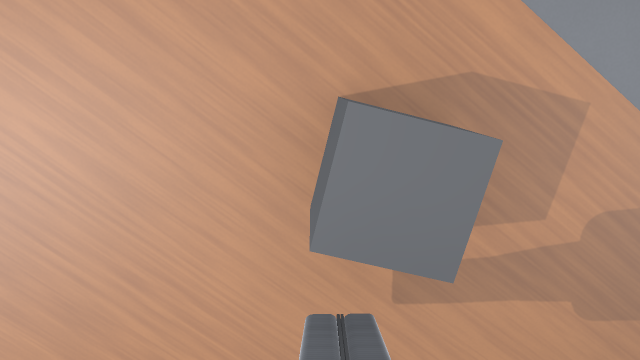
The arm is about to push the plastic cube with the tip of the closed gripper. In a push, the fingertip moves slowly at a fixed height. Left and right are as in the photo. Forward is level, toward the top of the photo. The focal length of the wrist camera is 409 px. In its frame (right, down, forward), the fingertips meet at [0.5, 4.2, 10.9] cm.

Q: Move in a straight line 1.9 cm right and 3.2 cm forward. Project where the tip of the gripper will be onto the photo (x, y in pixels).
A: [416, 221]

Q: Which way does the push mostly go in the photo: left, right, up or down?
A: up

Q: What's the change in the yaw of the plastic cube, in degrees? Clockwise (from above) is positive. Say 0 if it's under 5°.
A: -17

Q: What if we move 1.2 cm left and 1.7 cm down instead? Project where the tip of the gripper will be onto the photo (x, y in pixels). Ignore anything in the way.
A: [296, 304]

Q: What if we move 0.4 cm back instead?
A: [339, 350]

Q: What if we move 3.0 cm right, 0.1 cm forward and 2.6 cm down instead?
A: [426, 285]

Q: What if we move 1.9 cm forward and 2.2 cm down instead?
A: [336, 240]
